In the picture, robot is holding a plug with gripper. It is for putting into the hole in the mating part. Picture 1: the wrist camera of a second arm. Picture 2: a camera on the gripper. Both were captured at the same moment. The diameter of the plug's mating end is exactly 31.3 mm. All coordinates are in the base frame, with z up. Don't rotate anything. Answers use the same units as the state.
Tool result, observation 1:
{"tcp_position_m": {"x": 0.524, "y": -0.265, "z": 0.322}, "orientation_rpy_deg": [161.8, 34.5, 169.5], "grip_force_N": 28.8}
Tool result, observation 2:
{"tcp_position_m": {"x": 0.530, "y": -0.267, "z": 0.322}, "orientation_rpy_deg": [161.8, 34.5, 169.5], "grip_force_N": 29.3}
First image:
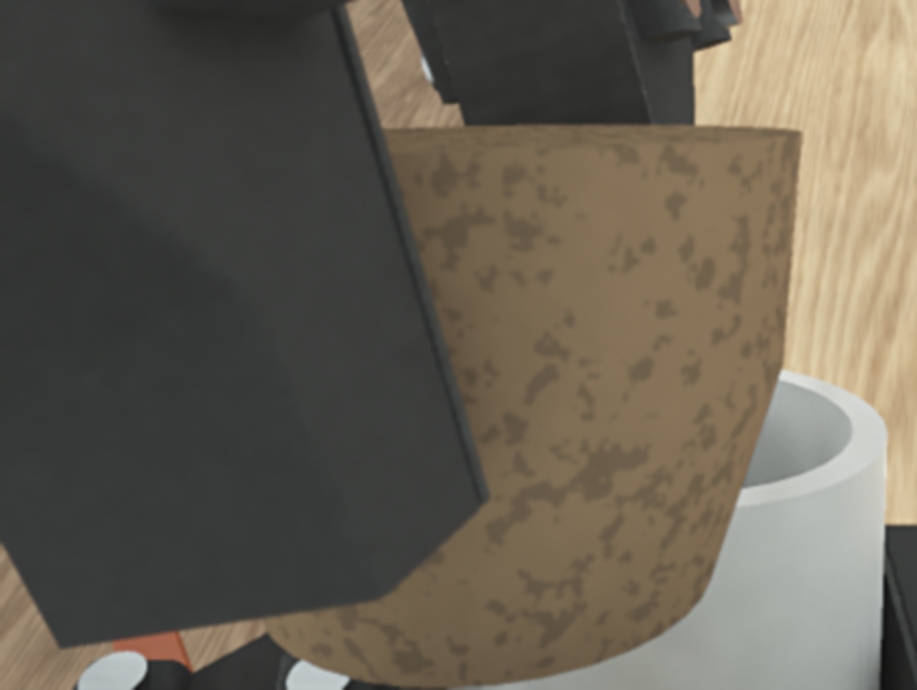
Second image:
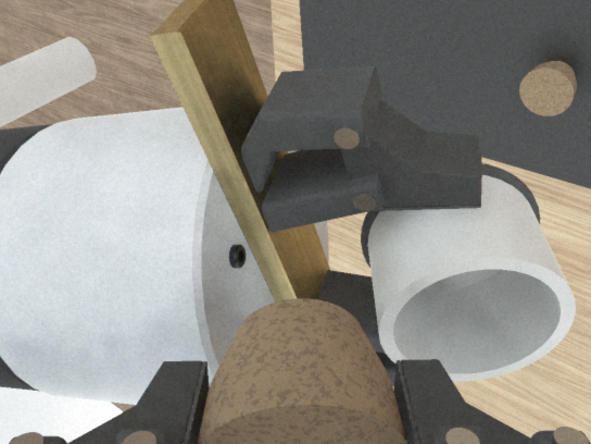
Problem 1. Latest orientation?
[161.8, 34.5, 169.5]
